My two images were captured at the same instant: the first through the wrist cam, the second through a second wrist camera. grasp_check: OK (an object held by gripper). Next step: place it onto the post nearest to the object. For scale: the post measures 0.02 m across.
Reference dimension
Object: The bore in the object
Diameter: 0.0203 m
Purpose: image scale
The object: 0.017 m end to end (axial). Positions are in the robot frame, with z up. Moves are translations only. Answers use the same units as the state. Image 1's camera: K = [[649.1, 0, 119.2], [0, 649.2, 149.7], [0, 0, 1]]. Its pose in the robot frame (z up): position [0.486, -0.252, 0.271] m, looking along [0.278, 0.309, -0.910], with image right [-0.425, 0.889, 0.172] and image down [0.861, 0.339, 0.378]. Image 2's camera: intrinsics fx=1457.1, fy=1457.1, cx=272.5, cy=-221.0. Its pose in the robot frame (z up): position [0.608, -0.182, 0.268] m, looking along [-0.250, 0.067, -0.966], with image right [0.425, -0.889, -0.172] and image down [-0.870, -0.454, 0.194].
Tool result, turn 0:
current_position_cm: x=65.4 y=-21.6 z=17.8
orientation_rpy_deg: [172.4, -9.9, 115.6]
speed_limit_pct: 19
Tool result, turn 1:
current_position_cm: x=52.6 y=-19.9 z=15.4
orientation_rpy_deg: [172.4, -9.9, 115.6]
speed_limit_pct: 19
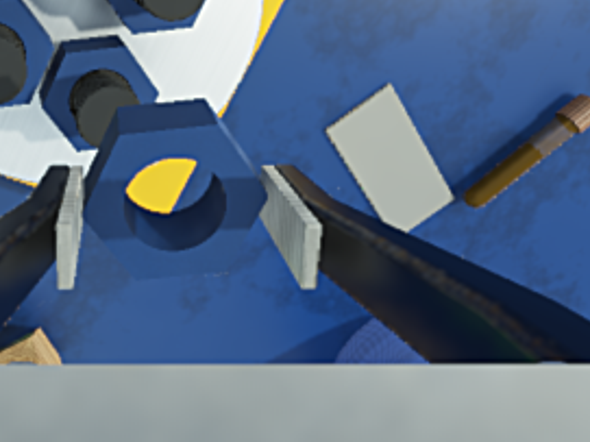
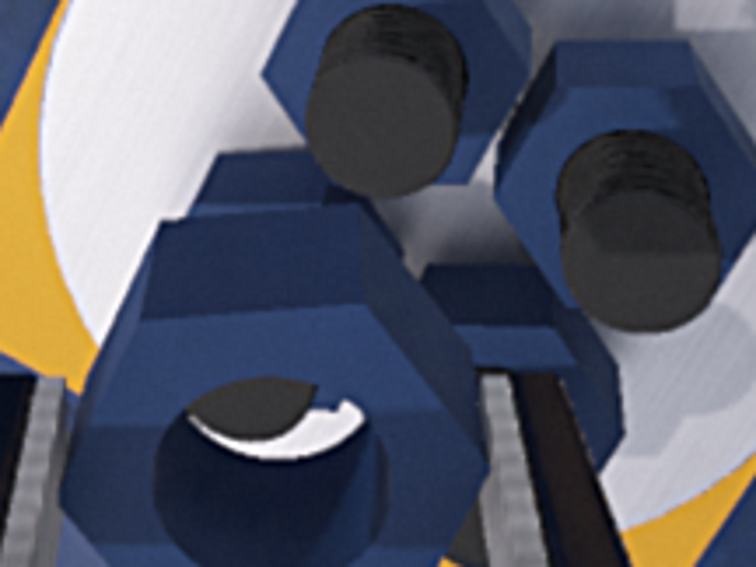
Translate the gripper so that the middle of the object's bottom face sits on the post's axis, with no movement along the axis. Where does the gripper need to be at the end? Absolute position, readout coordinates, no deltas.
x=53.2 y=-20.2 z=15.4
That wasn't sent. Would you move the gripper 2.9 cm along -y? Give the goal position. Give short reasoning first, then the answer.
Now at x=52.6 y=-19.9 z=15.4
Move by x=0.0 y=-2.9 z=0.0
x: 52.6 + 0.0 = 52.6
y: -19.9 - 2.9 = -22.8
z: 15.4 + 0.0 = 15.4
So: x=52.6 y=-22.8 z=15.4
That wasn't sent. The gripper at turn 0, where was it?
x=65.4 y=-21.6 z=17.8
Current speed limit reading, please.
19%
